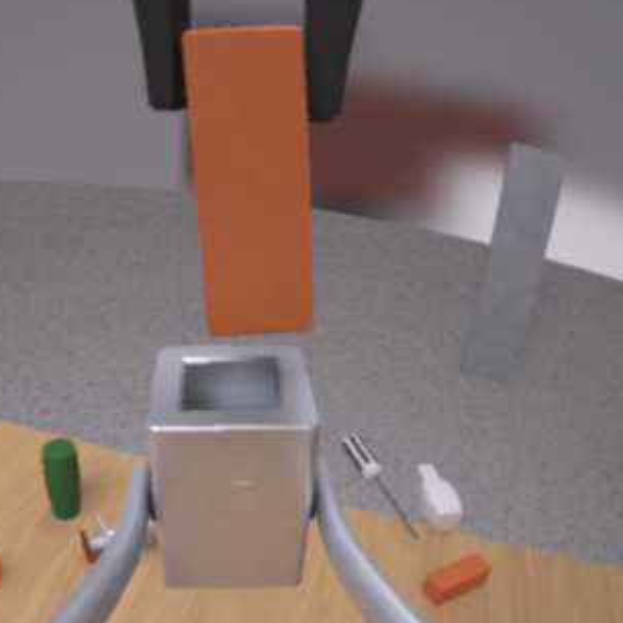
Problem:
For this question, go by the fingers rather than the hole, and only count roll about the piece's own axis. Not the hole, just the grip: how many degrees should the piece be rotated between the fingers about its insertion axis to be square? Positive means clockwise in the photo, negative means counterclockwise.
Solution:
25°
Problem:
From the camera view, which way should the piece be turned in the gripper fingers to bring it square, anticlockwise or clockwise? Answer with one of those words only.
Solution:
clockwise
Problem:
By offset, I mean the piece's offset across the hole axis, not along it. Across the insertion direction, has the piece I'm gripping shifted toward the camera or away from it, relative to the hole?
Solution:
It has shifted away from the camera.
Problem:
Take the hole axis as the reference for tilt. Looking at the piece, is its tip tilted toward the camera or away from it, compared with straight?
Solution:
toward
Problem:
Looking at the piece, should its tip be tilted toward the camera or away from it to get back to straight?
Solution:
away
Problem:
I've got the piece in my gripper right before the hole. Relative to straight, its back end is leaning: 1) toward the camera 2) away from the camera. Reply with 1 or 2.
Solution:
2
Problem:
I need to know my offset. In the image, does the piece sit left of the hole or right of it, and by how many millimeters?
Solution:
Right of it, 4.9 mm
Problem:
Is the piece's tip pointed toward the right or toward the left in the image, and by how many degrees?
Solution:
Toward the right, 3°
